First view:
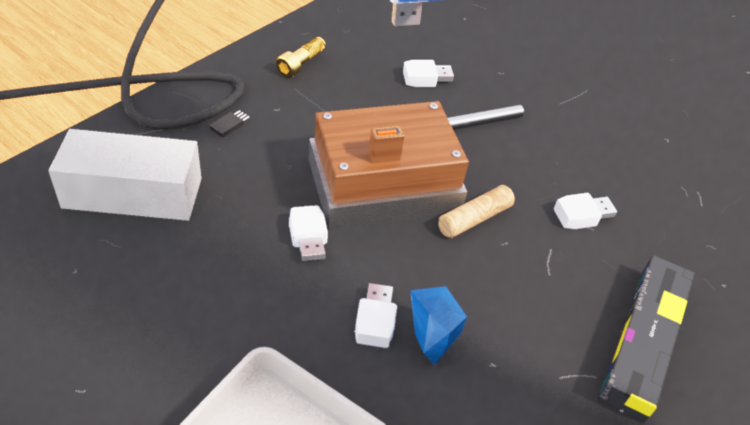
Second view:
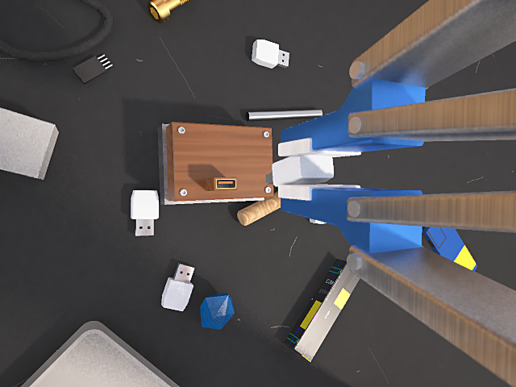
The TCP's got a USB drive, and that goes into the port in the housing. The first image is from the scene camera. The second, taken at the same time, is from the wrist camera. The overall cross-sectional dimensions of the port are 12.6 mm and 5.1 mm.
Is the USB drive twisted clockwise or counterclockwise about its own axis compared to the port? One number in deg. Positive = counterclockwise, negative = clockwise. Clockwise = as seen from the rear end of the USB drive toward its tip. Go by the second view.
-1
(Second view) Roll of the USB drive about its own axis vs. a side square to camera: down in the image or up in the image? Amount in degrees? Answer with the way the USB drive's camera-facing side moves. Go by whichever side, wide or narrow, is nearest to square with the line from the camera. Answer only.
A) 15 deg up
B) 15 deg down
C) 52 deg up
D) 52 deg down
A
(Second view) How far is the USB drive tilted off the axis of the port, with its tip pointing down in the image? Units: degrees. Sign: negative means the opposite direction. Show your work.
Tip at (276,179)
30 mm back along its center line: (314,167)
If it were straight, that would be at (314,175)
The difference has a component of 8.5 px up in the image
At about 2.58 px/mm, that's 8.5 / 2.58 = 3.3 mm
Its rear end leans asin(3.3 / 30) = 6° that way, so its tip points down in the image
=> 6
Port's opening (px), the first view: (387,131)
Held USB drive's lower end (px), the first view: (405,23)
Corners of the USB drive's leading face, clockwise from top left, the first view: (391,21), (417,20), (420,24), (394,26)
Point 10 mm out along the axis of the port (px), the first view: (390,116)
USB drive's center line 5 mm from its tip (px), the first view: (406,12)
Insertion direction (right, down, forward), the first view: [-0.09, 0.67, 0.74]
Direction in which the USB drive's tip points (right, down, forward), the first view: [-0.06, 0.74, 0.67]
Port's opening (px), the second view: (226,183)
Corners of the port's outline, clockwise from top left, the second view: (216,179), (235,179), (235,187), (216,188)
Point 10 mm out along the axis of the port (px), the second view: (232,183)
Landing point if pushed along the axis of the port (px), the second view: (227,183)
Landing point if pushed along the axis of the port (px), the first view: (389,131)
